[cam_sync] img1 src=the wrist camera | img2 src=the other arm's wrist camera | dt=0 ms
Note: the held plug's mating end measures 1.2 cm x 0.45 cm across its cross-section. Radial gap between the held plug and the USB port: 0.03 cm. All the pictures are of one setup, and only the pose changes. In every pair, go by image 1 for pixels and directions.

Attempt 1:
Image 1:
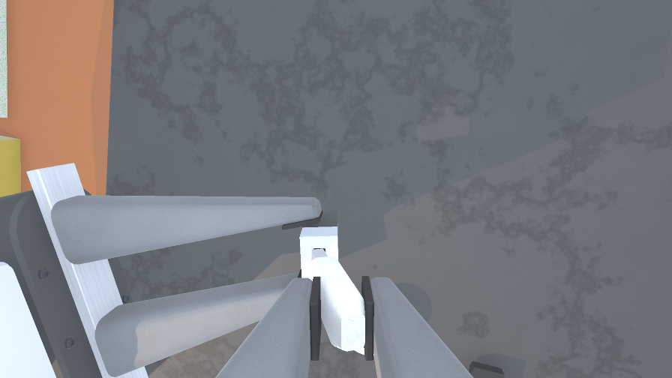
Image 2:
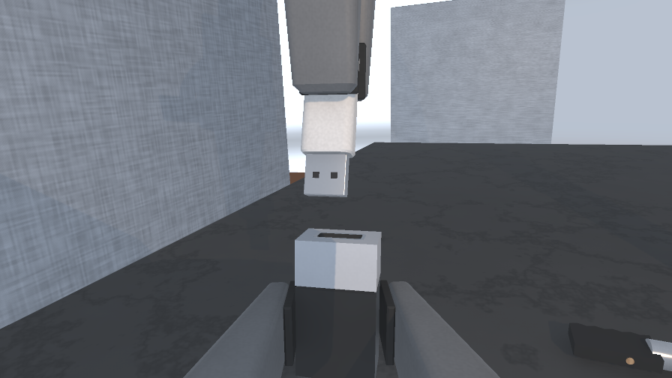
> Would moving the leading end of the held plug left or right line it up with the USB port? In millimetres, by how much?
right, 1 mm
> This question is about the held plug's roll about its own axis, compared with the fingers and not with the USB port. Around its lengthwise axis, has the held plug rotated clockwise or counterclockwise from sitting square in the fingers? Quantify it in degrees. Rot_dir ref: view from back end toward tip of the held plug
0°
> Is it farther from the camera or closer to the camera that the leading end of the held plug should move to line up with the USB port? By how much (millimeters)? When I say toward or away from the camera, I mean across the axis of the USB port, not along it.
farther, 4 mm
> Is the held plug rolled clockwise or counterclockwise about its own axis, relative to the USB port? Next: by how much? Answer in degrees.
clockwise, 1°
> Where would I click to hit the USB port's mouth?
[319, 262]

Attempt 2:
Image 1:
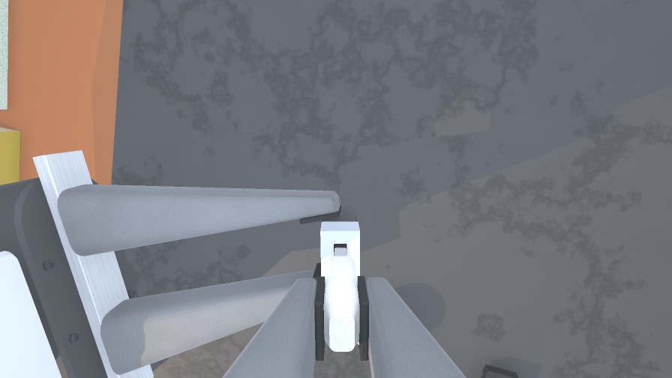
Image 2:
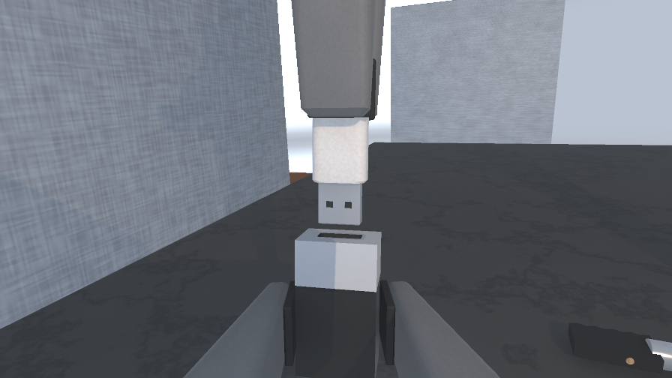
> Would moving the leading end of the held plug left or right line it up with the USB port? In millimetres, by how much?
0 mm
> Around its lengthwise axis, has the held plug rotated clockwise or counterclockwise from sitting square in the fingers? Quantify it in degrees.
0°
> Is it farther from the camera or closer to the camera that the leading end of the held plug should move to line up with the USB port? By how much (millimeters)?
0 mm
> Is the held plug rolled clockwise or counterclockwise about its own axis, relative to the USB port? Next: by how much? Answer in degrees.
0°
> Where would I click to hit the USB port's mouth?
[340, 259]

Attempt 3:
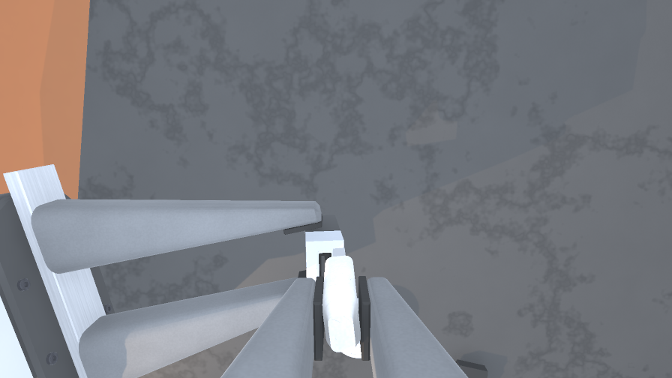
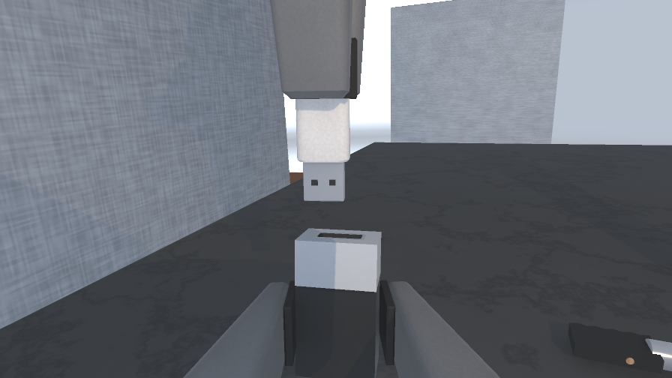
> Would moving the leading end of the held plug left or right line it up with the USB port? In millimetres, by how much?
left, 6 mm
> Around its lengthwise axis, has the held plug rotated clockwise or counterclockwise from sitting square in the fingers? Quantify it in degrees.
counterclockwise, 6°
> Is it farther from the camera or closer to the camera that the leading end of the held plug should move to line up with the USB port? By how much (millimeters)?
farther, 5 mm
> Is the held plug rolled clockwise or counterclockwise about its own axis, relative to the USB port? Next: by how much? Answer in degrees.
counterclockwise, 6°
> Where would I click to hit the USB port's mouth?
[325, 267]
